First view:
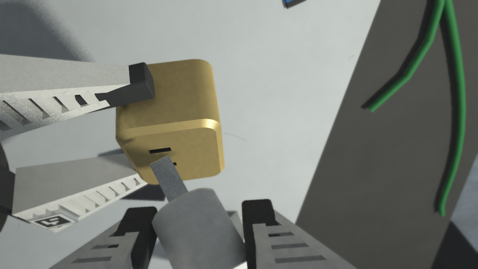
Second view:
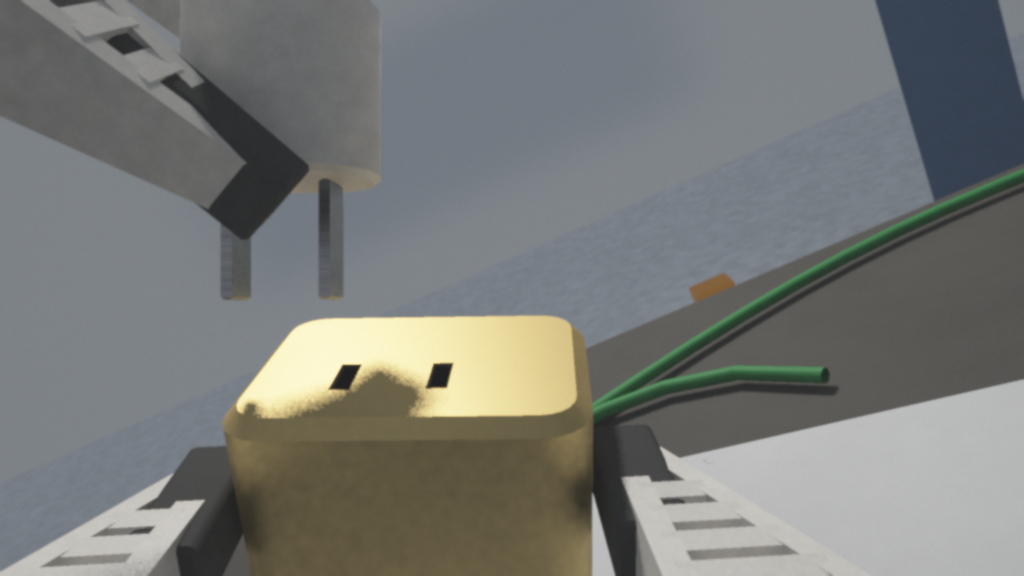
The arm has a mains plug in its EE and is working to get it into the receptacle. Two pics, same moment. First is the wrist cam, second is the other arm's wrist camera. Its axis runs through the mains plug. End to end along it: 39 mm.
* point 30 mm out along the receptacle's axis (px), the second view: (370, 150)
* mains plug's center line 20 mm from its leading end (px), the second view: (283, 148)
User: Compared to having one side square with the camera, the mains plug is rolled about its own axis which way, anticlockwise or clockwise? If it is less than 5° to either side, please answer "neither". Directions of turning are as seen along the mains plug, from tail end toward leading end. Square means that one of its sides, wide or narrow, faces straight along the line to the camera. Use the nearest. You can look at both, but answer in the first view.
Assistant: neither
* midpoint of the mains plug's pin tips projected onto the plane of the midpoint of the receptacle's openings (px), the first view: (161, 139)
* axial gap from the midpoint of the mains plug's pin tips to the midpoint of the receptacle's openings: 10.4 mm
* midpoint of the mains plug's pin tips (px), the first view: (162, 168)
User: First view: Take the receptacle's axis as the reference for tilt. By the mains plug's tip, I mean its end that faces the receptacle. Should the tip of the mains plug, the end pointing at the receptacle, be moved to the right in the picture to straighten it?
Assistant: Yes
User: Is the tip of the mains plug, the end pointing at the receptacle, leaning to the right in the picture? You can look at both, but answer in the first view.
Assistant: No
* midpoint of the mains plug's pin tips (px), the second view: (283, 299)
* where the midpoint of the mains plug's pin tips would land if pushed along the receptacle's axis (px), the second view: (294, 370)
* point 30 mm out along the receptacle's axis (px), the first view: (168, 239)
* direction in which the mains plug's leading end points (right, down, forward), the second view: [0.00, 1.00, -0.02]
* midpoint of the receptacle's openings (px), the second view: (392, 375)
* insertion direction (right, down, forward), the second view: [0.03, 0.94, 0.35]
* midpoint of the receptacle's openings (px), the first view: (163, 158)
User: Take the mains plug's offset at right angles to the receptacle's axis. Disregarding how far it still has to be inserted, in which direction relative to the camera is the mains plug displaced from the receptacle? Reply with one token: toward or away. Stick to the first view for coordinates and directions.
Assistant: toward
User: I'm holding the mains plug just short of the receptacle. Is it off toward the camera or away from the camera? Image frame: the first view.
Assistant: It's off toward the camera.
